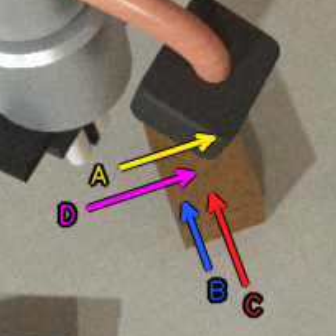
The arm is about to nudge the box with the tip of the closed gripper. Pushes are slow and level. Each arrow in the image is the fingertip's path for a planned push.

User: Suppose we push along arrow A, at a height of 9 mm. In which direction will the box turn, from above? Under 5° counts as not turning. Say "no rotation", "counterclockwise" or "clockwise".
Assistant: clockwise
